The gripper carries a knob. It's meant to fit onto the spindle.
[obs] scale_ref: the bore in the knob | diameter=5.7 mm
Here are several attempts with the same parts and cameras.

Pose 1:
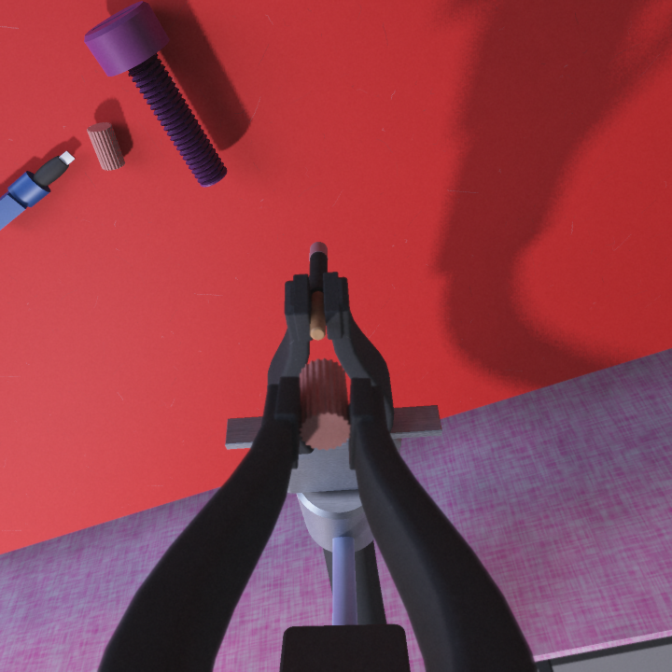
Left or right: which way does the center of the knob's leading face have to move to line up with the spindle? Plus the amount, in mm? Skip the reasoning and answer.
1.5 mm left

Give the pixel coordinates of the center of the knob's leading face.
(322, 376)

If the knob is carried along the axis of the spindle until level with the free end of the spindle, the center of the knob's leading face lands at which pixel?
(322, 334)

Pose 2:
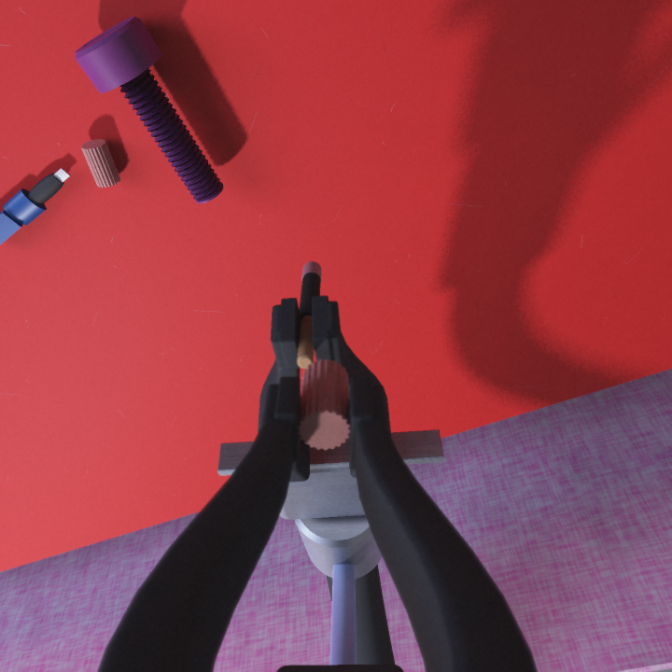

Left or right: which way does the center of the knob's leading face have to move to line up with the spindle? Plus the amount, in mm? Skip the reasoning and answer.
6.6 mm left

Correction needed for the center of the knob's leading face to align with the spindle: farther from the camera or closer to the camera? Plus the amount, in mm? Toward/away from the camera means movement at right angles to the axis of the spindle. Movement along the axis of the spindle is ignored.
1.8 mm farther

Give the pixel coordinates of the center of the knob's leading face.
(325, 378)

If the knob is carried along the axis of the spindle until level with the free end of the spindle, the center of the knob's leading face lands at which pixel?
(325, 359)

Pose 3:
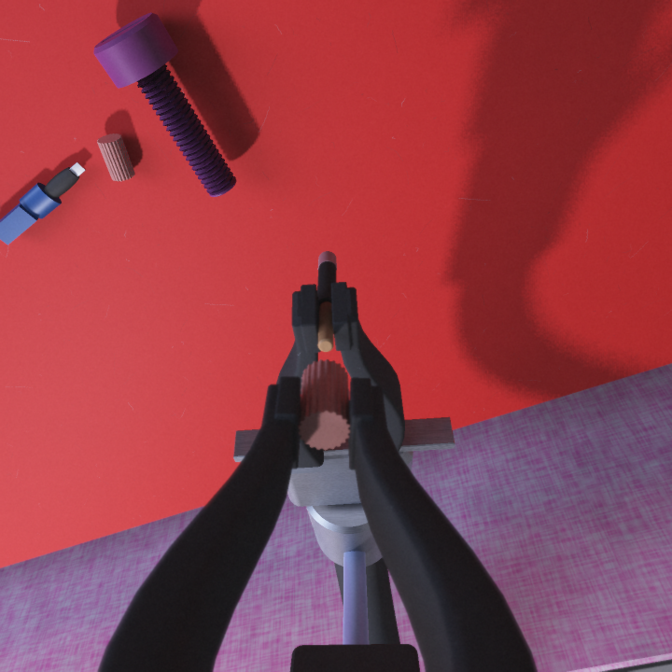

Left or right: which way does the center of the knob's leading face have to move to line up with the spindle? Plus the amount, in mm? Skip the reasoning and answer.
0.0 mm

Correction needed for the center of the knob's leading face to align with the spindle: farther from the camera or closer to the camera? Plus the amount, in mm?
0.0 mm

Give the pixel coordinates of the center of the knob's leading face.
(325, 378)

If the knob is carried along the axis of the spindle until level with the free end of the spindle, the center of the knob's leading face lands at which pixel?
(325, 346)

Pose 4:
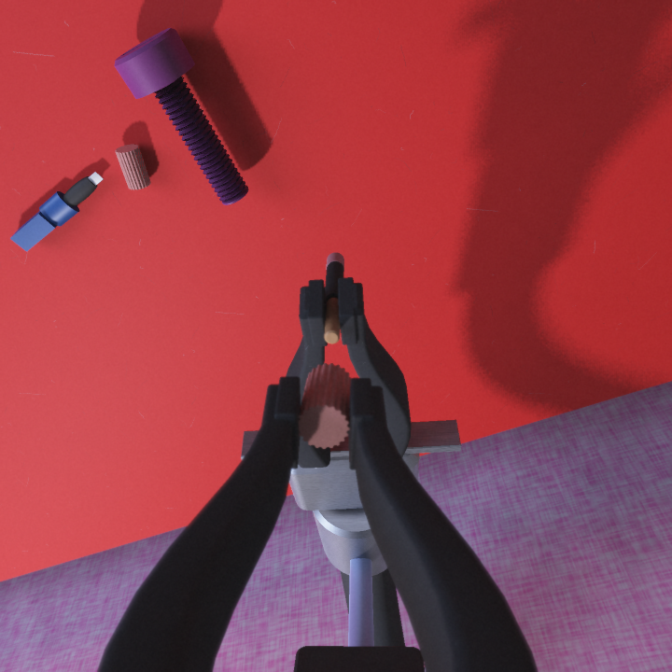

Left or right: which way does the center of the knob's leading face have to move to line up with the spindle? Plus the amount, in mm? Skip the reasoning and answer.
0.1 mm right

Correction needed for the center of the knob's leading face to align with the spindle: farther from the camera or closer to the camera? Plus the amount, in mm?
3.0 mm closer

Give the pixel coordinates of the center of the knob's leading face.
(329, 383)

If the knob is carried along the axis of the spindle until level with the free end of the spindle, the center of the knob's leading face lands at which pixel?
(331, 345)

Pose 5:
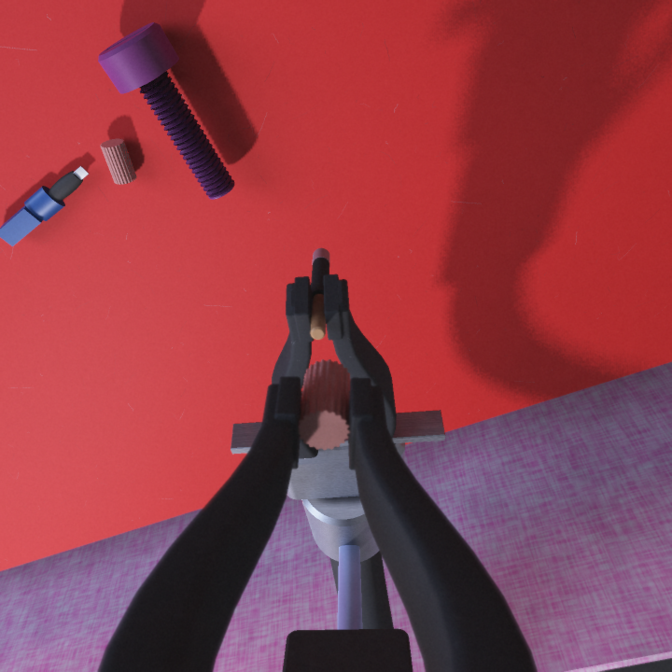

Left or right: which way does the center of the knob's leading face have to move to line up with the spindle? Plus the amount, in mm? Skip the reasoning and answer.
3.6 mm left

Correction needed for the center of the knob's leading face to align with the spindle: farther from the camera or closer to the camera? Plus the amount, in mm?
0.9 mm farther

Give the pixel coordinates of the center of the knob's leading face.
(327, 378)

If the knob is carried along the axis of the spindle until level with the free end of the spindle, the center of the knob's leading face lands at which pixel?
(328, 332)
